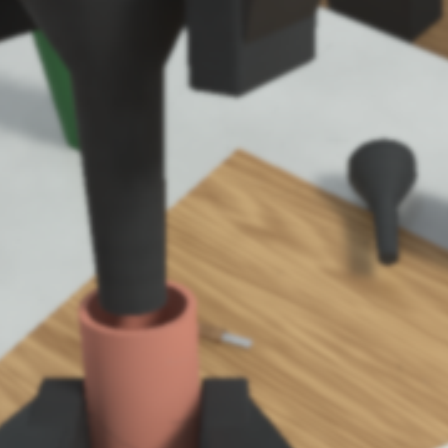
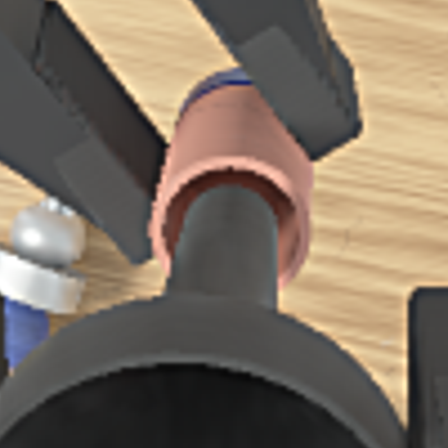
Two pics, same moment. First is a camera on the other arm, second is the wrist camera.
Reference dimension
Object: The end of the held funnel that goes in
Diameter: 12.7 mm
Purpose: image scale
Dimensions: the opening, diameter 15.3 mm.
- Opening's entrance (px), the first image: (137, 304)
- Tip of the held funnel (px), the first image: (133, 299)
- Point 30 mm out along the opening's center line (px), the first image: (124, 113)
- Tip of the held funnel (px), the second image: (230, 228)
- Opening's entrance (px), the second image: (231, 231)
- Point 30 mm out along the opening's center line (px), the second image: (214, 353)
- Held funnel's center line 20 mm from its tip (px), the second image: (219, 305)
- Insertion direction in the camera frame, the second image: [0.00, -0.28, 0.96]
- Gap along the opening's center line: 1 mm
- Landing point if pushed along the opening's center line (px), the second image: (230, 224)
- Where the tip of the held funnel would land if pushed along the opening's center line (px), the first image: (133, 307)

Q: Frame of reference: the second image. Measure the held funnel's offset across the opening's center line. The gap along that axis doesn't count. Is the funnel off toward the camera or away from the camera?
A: toward the camera
